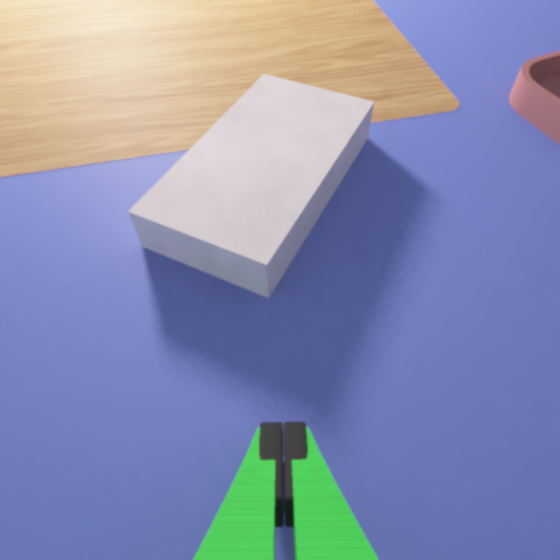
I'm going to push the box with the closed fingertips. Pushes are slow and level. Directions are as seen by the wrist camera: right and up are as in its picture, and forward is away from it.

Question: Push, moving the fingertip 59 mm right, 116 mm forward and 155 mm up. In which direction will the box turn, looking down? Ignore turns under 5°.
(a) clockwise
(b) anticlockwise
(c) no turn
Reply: c

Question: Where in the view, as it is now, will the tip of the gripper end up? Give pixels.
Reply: [379, 110]

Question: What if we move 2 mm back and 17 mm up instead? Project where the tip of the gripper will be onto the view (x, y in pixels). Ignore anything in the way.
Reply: [283, 384]

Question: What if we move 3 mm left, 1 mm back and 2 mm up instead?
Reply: [274, 428]
